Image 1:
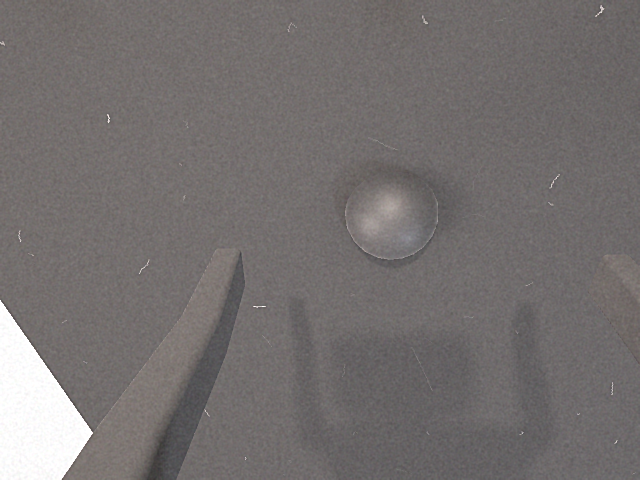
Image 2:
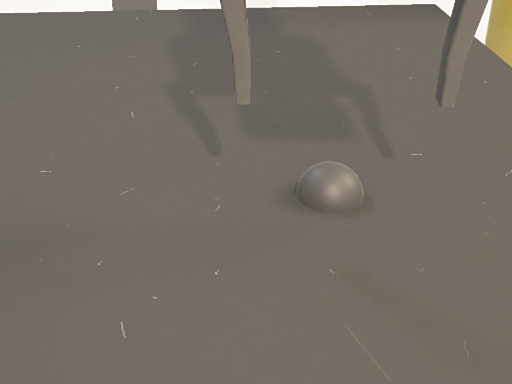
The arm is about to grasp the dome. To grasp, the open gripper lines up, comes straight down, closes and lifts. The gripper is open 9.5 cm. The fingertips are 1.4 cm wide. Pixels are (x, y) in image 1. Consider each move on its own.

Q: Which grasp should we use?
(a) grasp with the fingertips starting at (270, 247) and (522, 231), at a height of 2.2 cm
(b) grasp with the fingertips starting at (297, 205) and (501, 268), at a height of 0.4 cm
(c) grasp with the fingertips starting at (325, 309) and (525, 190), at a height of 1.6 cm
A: (b)

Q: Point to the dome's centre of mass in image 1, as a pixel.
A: (392, 222)
